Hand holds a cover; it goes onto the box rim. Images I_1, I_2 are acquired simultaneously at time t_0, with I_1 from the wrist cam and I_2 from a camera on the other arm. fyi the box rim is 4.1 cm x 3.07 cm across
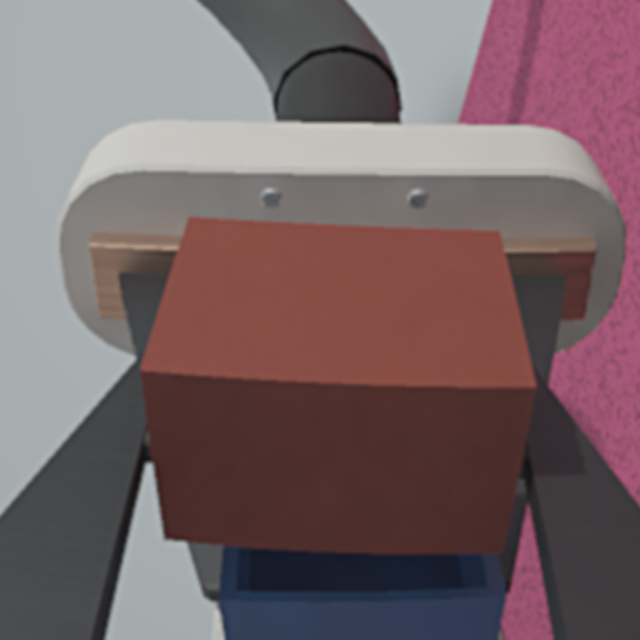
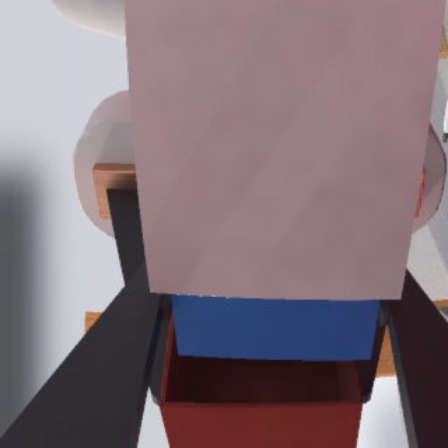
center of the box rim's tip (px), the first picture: (358, 524)
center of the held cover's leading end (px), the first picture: (335, 462)
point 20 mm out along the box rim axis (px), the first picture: (361, 431)
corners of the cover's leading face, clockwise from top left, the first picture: (198, 378), (477, 390), (502, 554), (163, 541)
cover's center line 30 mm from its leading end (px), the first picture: (341, 300)
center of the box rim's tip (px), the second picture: (275, 310)
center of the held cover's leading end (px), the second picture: (259, 350)
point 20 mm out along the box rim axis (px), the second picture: (274, 365)
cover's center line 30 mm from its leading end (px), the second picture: (262, 418)
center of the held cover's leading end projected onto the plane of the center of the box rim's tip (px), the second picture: (259, 315)
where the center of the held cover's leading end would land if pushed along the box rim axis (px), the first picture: (335, 516)
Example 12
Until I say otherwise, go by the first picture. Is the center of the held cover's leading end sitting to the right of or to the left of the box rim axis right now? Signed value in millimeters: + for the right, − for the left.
-4
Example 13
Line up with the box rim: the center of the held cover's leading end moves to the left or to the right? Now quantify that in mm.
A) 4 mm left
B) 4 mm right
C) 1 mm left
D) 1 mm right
B
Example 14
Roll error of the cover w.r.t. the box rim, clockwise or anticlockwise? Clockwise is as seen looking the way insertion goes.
clockwise
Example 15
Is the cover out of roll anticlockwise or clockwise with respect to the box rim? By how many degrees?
clockwise, 2°
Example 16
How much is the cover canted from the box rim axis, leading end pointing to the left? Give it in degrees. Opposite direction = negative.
1
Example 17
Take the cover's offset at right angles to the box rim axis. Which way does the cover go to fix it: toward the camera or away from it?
Toward the camera, 2 mm.
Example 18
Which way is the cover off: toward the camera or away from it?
Away from the camera, 2 mm.
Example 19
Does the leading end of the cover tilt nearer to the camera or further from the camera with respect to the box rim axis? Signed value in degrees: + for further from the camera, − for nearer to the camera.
1
